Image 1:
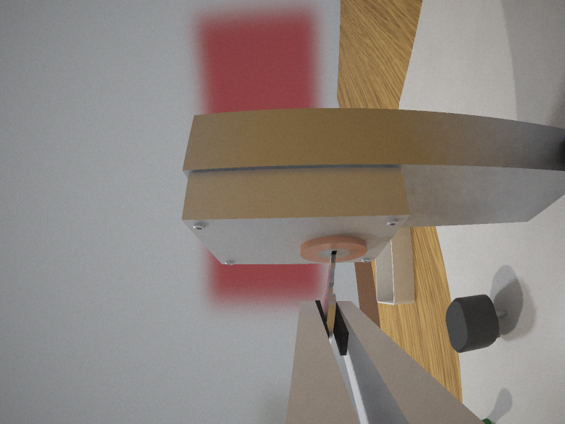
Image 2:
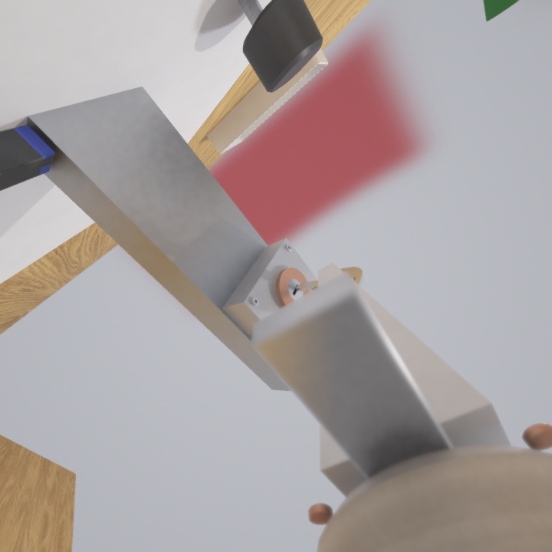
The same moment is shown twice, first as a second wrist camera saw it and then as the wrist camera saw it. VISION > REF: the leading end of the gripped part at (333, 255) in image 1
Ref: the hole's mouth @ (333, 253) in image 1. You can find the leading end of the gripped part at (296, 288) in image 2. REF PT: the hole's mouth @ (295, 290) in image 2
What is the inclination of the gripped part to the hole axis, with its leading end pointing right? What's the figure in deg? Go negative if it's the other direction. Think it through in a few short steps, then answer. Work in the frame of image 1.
Leading end at (333, 255)
20 mm back along its center line: (328, 297)
If it were straight, that would be at (335, 298)
The difference has a component of 6.5 px left
At about 2.24 px/mm, that's 6.5 / 2.24 = 2.9 mm
Its tail end leans asin(2.9 / 20) = 8° that way, so its leading end points right
So: +8
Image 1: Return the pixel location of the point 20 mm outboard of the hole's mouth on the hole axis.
(335, 296)
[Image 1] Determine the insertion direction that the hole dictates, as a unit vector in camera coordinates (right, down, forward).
[0.00, -0.91, 0.42]
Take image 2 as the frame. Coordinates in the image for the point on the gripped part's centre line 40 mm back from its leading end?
(354, 280)
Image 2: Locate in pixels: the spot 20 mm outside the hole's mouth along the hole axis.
(320, 283)
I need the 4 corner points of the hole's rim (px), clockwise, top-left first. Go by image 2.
(297, 284), (299, 286), (294, 296), (292, 293)
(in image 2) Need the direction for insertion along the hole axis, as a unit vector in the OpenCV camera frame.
[-0.71, 0.24, 0.67]
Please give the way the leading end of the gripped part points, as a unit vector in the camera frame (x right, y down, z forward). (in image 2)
[-0.79, 0.14, 0.60]
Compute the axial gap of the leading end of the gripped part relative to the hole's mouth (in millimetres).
0.3 mm
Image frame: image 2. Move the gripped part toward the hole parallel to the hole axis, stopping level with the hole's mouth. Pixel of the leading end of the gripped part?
(296, 288)
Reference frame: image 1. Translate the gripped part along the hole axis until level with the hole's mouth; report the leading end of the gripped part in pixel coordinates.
(333, 254)
